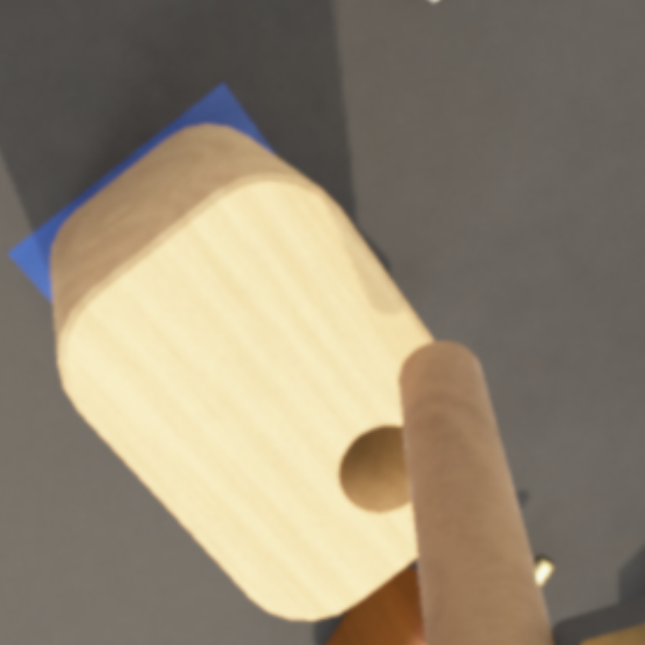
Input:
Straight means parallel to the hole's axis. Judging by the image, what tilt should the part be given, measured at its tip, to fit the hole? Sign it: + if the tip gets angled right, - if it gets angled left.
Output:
-14°
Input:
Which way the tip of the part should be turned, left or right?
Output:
It should be turned to the left.
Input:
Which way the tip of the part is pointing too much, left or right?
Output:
It points too much to the right.
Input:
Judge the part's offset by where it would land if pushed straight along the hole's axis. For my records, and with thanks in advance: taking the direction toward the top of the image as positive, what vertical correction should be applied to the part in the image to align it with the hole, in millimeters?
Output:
-14 mm
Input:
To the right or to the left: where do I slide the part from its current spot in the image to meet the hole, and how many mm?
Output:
To the left, 4 mm
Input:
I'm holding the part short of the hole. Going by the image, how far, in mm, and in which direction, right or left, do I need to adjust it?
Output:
4 mm, left
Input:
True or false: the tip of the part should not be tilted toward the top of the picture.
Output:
True
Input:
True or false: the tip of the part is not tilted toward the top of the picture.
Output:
False
